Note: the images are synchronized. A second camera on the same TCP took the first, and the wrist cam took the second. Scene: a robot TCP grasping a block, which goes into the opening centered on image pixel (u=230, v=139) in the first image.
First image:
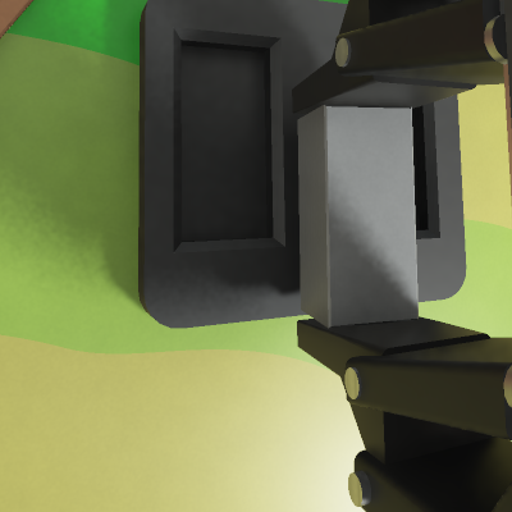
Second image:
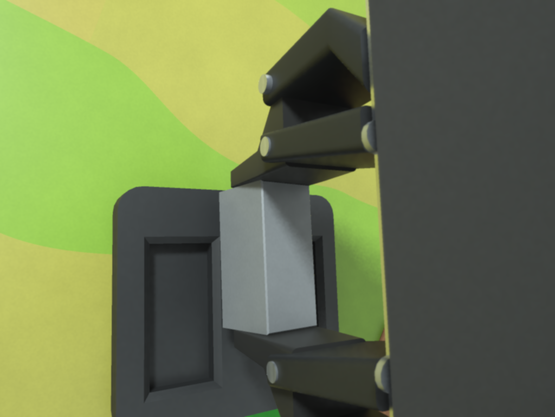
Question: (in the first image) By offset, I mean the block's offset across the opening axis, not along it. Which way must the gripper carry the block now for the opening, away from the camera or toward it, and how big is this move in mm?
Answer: Toward the camera, 19.1 mm.
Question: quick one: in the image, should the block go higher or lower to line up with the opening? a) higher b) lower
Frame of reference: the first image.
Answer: a
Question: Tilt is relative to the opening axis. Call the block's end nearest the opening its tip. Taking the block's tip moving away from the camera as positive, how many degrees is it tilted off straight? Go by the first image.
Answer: 8.4°
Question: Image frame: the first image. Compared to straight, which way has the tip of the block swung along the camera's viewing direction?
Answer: Away from the camera
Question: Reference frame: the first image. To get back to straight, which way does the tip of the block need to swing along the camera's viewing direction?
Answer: Toward the camera
